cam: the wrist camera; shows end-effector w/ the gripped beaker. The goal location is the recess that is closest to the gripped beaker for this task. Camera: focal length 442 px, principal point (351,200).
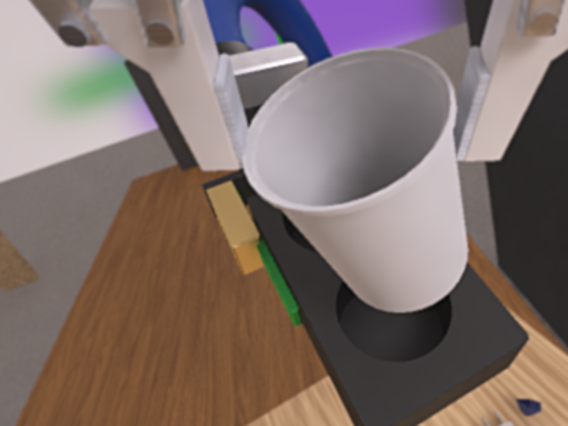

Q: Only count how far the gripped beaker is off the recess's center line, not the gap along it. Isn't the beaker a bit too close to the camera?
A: No
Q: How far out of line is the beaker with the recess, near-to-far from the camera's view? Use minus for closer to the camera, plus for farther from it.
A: +2 mm
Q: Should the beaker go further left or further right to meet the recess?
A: left
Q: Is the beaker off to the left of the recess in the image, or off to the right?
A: It's off to the right.
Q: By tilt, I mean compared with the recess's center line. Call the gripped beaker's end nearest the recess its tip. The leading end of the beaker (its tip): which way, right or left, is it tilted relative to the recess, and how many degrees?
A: Right, 16.5°
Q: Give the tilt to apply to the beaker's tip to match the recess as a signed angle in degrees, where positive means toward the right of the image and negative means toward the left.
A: -16.5°
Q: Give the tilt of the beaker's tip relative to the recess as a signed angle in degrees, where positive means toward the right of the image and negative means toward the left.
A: +16.5°
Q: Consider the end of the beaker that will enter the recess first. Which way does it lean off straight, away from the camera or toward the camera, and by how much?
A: Away from the camera, 5.7°
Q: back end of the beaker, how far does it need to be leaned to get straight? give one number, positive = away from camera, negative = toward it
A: +5.7°
